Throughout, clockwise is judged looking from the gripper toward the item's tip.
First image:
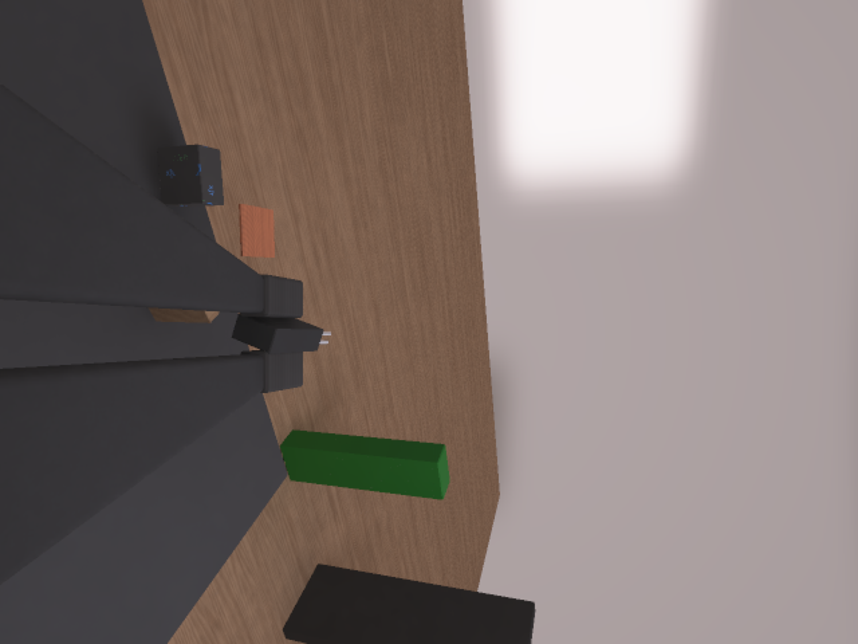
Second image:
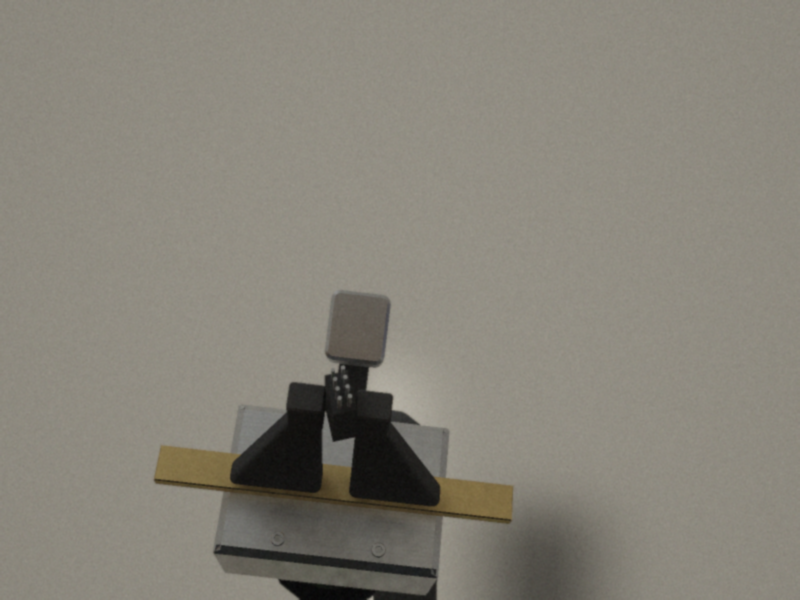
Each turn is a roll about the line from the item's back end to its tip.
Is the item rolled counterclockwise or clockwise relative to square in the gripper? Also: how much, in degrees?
19 degrees clockwise
